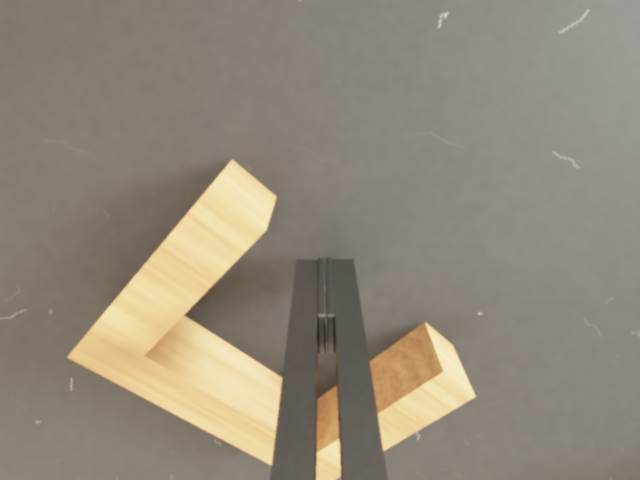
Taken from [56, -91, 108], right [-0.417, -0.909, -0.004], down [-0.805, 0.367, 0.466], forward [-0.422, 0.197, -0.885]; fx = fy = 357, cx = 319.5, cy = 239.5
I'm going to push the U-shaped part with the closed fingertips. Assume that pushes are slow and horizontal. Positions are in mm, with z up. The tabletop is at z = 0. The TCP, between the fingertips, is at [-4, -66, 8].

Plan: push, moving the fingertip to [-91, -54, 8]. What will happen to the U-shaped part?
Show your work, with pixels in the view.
The push goes from [325, 274] to [382, 434].
In the view, it goes mostly down.
The center of mass is at [264, 364]. Projected to the push's height, it's at [265, 357].
The push's line passes right of the center of mass.
Pushing down, right of the center of mass, turns it clockwise.
Answer: It slides, and turns clockwise by about 25° (seen from above).
